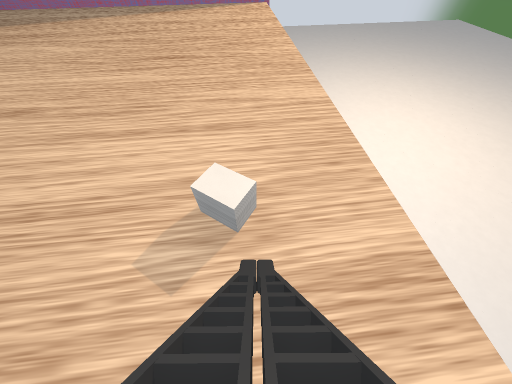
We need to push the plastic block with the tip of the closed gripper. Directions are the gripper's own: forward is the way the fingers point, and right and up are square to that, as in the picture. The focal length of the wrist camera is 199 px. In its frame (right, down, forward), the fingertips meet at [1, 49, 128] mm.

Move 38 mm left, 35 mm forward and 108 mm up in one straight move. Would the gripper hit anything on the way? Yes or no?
Yes

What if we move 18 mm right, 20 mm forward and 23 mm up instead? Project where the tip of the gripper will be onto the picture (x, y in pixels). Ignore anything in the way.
[280, 224]

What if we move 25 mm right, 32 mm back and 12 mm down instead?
[309, 319]

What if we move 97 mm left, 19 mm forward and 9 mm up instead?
[125, 244]
